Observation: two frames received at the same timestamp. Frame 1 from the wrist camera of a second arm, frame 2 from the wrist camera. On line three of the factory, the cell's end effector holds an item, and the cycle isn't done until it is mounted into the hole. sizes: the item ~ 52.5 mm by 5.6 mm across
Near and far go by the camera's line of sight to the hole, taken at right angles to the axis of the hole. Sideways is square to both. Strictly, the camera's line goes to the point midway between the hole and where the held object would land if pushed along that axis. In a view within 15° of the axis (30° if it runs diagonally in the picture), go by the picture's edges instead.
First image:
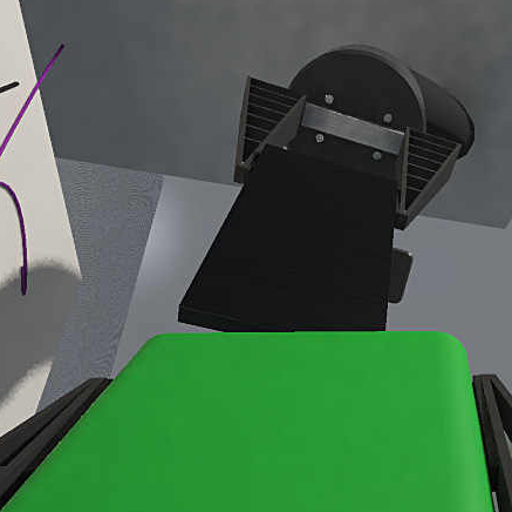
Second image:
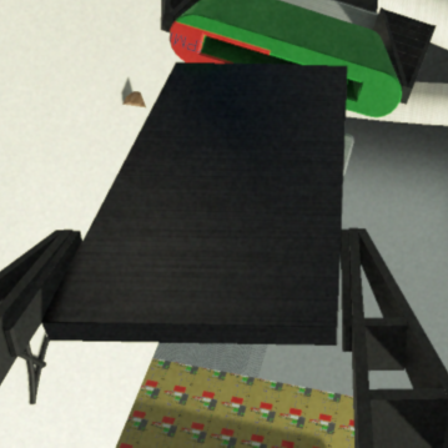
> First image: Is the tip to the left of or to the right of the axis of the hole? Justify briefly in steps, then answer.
Tip at (282, 338), hole at (296, 359)
Gap along the axis ≈ 10.9 mm
Pushed straight in, it lands at (273, 360)
Its miss has a component of 21.1 px to the left
Scale that way ≈ 4.23 px/mm
Offset = 21.1 / 4.23 = 5.0 mm
Answer: left

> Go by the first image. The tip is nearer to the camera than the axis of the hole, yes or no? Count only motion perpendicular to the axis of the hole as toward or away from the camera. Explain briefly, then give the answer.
The first image: tip at (282, 338), hole at (296, 359)
The second image: tip at (262, 71), hole at (281, 68)
Let g be the gap along the axis, d the offset away from the first image's camera, and s the offset to the right in the first image
s ≈ -5.0 mm
In the first image it looks 4.0 mm out along the axis: 0.54 g - 0.84 d - 0.03 s = 4.0
In the second image it looks 2.5 mm out along the axis: 0.27 g - 0.9 d - 0.34 s = 2.5
Solving: g = 10.8 mm, d = 2.3 mm
Answer: no

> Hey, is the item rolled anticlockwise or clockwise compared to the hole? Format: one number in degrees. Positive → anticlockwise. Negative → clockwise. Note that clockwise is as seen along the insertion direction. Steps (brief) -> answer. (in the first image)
Across its tip, its midline runs from (177, 314) to (381, 360)
Matched to the hole, that would run from (180, 337) to (384, 338)
So it's rolled about 17° anticlockwise
Answer: 17

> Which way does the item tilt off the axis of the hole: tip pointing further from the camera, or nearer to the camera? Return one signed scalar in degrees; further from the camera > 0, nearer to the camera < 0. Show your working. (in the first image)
Tip at (282, 338)
50 mm back along its center line: (313, 232)
If it were straight, that would be at (313, 265)
The difference has a component of 33.4 px nearer to the camera
At about 2.77 px/mm, that's 33.4 / 2.77 = 12.1 mm
Its rear end leans asin(12.1 / 50) = 14° that way, so its tip points further from the camera
Answer: 14
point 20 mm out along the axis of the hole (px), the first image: (310, 320)
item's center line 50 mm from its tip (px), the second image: (234, 174)
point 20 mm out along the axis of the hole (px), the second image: (277, 86)
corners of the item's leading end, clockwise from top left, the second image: (175, 61), (347, 65), (347, 81), (178, 77)
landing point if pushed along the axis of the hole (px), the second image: (265, 62)
